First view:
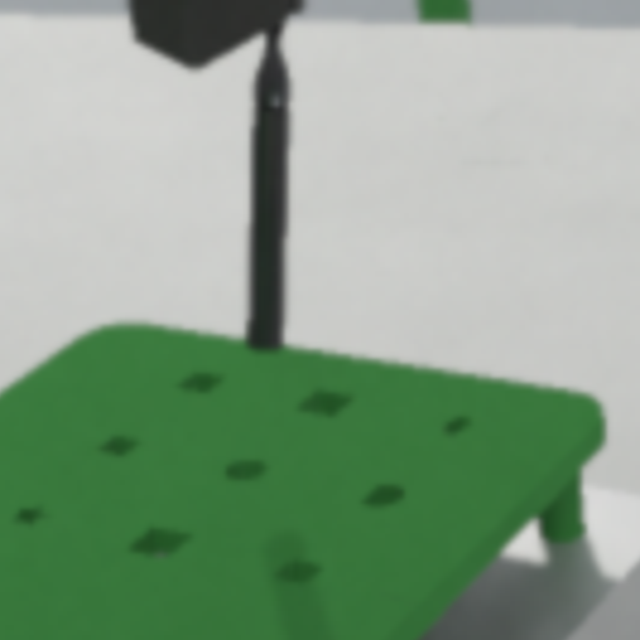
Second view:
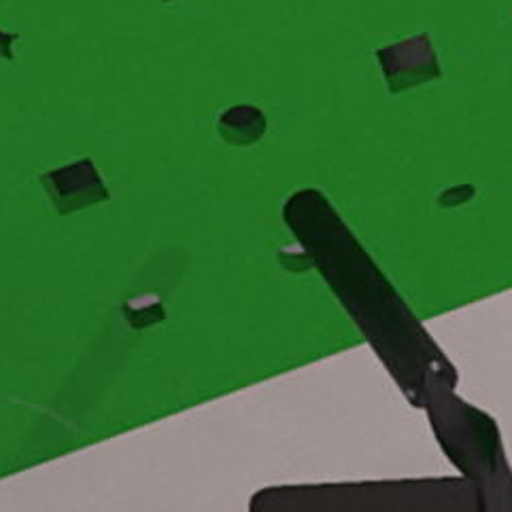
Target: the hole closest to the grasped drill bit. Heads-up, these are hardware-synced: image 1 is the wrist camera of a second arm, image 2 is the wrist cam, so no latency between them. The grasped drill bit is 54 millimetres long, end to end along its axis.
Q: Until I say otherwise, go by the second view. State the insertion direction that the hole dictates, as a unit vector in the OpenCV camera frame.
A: [-0.20, -0.48, 0.86]

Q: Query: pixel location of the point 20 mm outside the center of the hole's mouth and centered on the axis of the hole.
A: (267, 265)

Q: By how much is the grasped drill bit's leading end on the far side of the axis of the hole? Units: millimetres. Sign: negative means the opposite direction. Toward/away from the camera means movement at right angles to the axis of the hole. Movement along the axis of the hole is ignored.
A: 1.2

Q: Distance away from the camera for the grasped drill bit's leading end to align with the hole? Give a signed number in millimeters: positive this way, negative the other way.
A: -1.2

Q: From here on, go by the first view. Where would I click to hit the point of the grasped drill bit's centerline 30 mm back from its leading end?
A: (272, 48)

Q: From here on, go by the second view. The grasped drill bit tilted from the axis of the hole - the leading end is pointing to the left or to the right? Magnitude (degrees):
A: left, 14 degrees

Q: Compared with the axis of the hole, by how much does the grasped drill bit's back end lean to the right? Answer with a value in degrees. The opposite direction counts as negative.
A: 14

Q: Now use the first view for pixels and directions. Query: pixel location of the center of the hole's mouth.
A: (246, 469)

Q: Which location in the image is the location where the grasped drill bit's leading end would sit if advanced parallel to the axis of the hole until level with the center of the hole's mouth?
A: (278, 458)

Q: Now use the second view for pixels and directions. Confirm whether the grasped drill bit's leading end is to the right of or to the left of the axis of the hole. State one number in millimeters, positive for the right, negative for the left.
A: 3.6

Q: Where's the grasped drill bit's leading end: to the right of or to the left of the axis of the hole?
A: right

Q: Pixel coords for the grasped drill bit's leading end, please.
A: (303, 207)

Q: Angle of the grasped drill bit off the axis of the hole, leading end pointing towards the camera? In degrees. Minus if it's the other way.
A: -2

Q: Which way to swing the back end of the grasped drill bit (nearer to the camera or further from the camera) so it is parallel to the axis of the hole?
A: further

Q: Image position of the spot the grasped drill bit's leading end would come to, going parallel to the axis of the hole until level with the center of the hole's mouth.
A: (285, 128)

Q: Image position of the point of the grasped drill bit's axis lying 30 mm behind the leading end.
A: (474, 443)

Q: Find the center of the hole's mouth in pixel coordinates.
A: (242, 125)

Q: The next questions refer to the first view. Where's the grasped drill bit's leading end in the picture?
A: (265, 348)

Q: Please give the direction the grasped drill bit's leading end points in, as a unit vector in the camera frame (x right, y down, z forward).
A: [-0.02, 0.99, 0.14]
